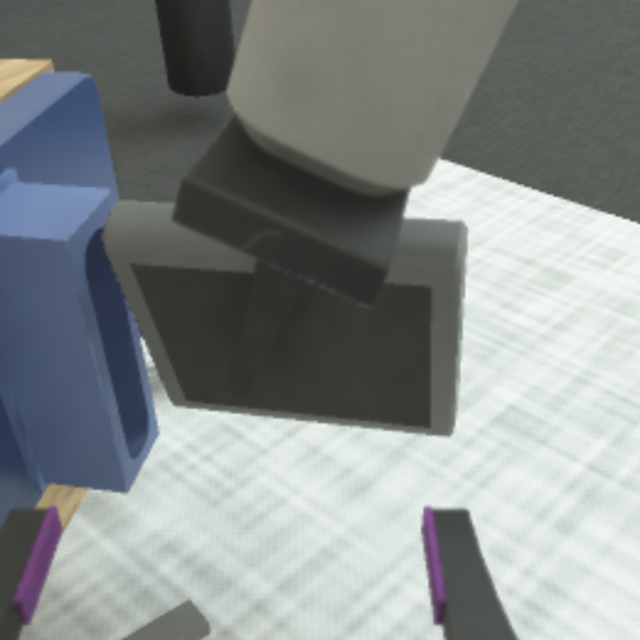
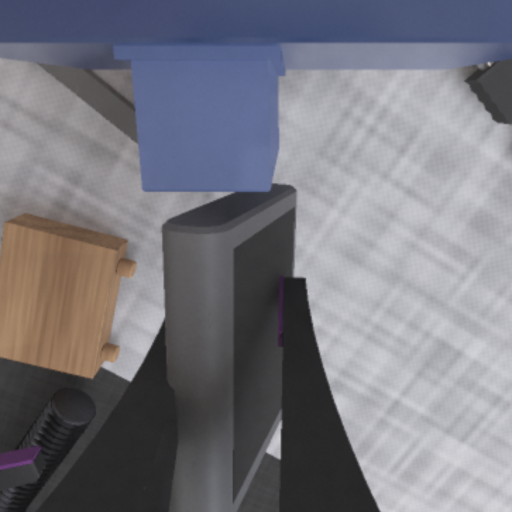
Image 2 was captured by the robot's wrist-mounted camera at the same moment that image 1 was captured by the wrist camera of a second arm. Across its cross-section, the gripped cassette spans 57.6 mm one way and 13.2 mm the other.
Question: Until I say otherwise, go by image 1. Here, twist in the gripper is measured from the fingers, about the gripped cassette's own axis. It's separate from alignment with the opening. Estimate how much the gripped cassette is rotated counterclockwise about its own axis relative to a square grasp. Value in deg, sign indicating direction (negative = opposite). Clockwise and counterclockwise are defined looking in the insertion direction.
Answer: 15
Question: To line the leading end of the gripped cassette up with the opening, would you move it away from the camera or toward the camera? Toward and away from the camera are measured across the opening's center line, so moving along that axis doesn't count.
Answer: away
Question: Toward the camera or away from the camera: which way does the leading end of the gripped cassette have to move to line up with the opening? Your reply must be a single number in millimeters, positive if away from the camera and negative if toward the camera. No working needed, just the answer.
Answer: 1.7
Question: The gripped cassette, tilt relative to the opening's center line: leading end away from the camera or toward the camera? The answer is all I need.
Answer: away
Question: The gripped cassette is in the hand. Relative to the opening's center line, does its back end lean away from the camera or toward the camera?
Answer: toward
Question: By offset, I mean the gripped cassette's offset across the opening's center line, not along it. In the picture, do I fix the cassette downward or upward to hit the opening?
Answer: Fix it downward in the picture.
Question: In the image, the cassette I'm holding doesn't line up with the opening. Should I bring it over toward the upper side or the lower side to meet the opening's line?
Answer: lower
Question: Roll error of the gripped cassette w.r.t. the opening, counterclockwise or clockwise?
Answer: counterclockwise
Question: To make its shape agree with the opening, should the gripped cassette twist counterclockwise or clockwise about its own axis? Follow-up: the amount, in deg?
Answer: 15° clockwise
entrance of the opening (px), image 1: (120, 353)
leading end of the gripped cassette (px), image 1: (148, 314)
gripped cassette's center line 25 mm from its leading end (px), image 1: (258, 324)
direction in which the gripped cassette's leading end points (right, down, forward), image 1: [-0.97, -0.11, 0.20]
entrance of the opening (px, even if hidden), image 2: (229, 165)
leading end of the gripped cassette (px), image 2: (242, 199)
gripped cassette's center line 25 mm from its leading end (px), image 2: (242, 301)
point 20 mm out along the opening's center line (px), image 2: (232, 244)
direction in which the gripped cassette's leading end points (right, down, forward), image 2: [0.03, -0.97, -0.26]
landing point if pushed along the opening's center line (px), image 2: (242, 171)
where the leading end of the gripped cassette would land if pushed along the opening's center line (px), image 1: (120, 311)
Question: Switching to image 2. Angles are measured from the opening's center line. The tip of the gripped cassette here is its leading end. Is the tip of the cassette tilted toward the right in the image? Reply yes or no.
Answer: yes
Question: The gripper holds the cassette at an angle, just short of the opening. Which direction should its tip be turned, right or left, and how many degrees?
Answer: Left, 2 degrees
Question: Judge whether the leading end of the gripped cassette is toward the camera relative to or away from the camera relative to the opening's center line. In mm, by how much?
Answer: 8.7 mm toward
